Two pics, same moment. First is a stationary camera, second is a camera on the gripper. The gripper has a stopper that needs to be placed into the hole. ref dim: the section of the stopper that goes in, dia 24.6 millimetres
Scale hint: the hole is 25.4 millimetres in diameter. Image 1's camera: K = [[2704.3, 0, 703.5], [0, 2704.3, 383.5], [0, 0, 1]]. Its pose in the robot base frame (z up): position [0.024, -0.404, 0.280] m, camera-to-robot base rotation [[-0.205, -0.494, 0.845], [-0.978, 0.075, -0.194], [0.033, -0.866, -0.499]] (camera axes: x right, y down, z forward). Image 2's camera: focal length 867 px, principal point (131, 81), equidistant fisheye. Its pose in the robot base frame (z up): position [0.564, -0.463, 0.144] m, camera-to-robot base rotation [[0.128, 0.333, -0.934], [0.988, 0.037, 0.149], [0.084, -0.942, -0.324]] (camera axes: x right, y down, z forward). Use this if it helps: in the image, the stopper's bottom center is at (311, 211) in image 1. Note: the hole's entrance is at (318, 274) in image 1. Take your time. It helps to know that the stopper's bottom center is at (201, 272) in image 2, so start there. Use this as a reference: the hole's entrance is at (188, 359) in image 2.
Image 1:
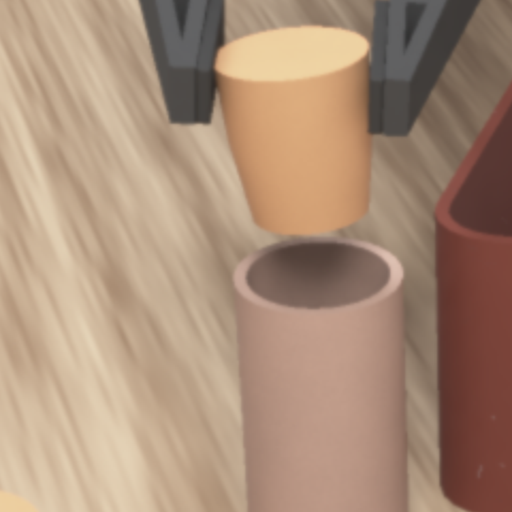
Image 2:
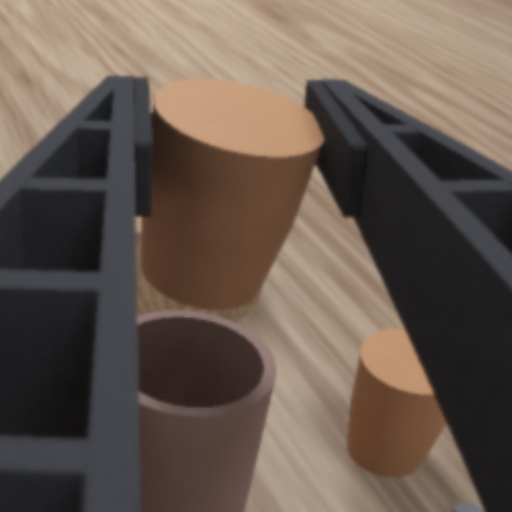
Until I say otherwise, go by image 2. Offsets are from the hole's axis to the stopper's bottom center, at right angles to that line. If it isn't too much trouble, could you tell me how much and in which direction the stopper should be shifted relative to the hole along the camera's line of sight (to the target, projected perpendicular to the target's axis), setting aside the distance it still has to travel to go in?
4.4 mm toward the camera
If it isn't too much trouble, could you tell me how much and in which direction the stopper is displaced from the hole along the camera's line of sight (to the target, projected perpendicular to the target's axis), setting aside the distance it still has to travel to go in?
4.4 mm away from the camera
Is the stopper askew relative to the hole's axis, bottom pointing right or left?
left
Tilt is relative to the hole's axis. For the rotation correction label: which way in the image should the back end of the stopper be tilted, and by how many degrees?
Left, 5.2°
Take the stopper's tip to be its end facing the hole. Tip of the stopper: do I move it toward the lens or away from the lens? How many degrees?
Toward the lens, 2.6°
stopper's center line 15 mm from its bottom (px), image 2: (220, 193)
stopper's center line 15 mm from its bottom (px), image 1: (300, 129)
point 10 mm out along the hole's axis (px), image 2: (196, 310)
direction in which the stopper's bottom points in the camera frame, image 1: [0.05, 0.89, 0.45]
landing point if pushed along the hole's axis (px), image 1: (314, 286)
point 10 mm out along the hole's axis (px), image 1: (316, 223)
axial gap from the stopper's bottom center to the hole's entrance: 14.7 mm
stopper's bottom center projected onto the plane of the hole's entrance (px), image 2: (190, 344)
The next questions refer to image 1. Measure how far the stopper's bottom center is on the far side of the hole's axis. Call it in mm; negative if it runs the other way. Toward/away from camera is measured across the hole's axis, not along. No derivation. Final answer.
-4.4
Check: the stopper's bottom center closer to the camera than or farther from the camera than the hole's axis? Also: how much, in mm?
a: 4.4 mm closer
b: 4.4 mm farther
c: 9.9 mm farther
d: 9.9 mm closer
a
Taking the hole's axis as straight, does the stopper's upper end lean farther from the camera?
yes
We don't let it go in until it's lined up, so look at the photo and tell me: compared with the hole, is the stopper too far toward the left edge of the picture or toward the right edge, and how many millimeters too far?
Toward the left edge, 0.8 mm
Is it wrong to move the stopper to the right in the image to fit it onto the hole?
No
